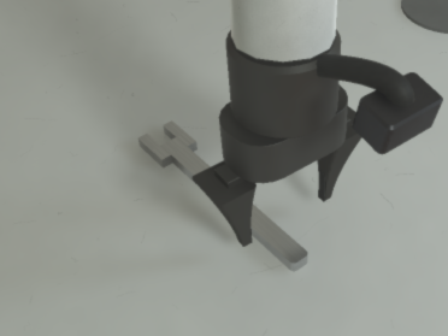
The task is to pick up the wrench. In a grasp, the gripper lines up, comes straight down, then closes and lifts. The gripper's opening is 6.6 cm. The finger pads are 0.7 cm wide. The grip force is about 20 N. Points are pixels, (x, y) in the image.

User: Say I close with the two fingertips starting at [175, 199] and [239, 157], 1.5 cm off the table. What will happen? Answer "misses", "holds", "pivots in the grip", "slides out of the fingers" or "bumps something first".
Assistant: misses
